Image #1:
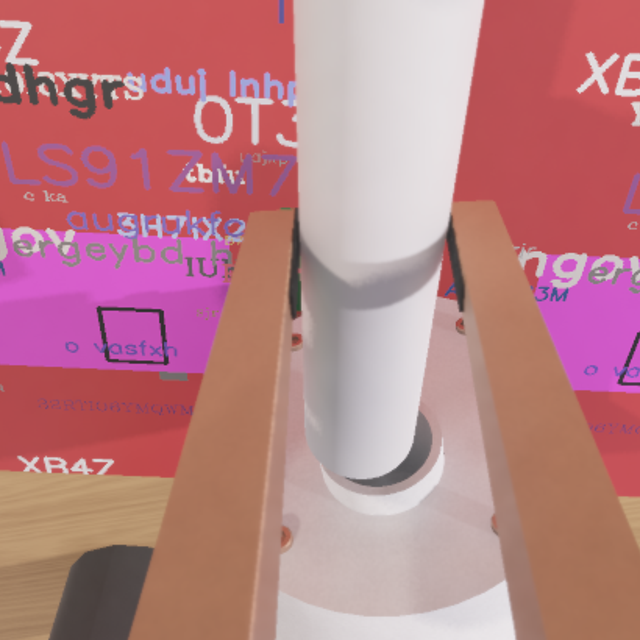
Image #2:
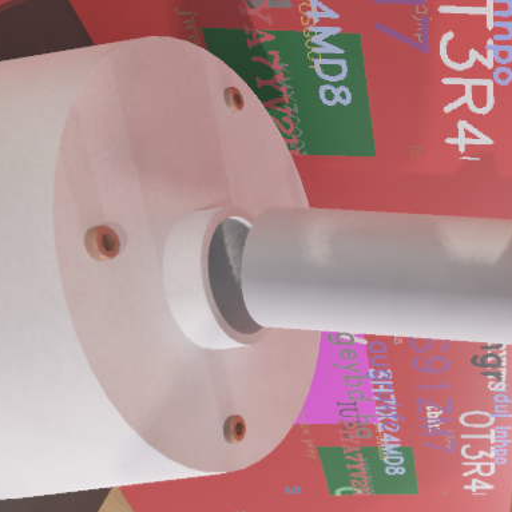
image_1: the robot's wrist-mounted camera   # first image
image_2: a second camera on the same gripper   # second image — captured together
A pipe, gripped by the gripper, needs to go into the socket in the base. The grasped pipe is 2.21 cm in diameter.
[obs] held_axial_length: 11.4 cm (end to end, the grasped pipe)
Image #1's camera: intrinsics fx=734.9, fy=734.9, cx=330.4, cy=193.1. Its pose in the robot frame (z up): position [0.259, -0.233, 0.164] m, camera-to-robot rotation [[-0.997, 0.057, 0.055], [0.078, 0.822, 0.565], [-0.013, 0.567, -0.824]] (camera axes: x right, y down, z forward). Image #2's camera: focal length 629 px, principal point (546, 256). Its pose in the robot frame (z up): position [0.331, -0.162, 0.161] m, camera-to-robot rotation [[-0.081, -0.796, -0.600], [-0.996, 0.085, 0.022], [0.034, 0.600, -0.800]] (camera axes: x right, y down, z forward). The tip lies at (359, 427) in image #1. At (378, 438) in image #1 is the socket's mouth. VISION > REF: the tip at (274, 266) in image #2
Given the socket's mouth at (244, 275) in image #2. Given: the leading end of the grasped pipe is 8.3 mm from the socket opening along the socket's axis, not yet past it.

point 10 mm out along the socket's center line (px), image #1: (373, 408)
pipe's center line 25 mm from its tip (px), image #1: (364, 352)
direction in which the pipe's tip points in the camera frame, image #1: [-0.01, 0.75, 0.67]
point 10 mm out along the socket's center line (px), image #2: (294, 268)
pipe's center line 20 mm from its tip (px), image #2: (381, 273)
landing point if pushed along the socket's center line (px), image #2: (230, 272)
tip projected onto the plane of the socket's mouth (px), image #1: (364, 452)
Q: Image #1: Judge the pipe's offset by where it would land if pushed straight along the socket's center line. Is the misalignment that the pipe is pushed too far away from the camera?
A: No
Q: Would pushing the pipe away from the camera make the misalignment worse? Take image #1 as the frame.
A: No
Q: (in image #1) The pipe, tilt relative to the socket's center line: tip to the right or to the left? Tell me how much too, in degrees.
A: 8.0° left
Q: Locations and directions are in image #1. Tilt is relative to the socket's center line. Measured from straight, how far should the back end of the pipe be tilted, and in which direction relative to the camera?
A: 8.3°, away from the camera
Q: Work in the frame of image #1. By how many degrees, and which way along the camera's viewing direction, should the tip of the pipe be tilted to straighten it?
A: 8.3° toward the camera
